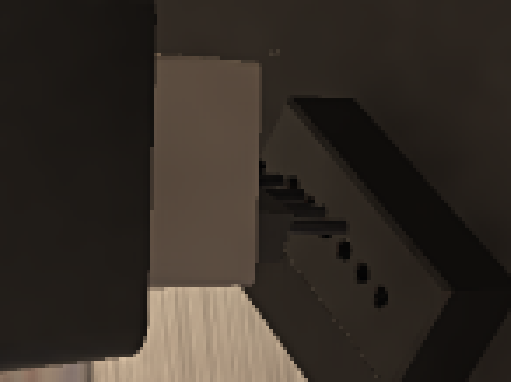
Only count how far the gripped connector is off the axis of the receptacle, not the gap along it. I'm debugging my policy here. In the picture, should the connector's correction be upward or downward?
Downward

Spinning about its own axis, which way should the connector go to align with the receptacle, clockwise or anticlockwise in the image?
It should go clockwise.

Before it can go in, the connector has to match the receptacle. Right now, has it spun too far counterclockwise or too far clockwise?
counterclockwise

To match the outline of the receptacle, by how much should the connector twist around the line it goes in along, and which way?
Clockwise, 14°.

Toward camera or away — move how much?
1.7 mm away from the camera.

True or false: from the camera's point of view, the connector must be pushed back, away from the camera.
True

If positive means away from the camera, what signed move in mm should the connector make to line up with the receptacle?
+1.7 mm
